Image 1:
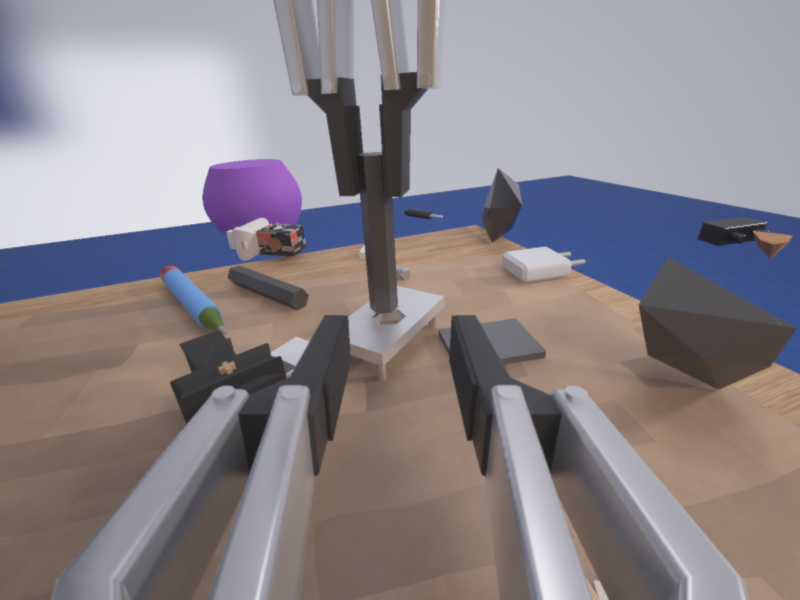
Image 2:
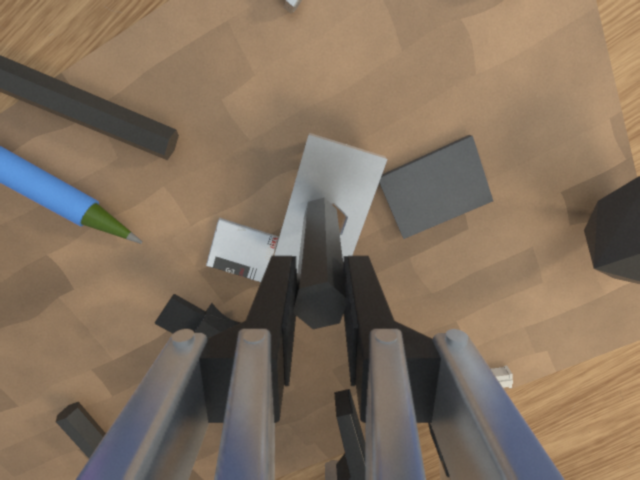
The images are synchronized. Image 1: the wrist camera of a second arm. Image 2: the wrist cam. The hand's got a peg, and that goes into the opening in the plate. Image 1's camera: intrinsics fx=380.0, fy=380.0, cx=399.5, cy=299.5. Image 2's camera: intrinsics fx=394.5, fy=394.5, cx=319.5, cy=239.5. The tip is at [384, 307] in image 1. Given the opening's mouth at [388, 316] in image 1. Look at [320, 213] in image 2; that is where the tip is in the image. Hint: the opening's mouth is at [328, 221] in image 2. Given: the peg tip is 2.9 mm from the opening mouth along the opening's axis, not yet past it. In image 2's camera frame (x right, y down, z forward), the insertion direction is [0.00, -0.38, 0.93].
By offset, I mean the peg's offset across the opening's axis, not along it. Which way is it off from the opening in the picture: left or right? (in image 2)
Left
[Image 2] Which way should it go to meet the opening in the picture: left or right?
Right
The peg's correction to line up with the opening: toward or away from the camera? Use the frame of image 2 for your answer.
Away
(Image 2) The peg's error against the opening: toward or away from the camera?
Toward
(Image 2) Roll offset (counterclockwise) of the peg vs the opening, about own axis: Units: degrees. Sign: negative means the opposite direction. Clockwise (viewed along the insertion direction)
2
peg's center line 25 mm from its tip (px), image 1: [381, 268]
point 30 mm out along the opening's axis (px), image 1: [385, 268]
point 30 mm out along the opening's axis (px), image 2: [330, 244]
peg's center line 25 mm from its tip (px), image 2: [320, 231]
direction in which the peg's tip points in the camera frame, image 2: [0.00, -0.38, 0.93]
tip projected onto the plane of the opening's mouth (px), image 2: [320, 211]
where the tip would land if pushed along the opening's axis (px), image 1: [384, 311]
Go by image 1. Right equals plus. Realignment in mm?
2 mm
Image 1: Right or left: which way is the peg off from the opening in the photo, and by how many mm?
Left, 2 mm
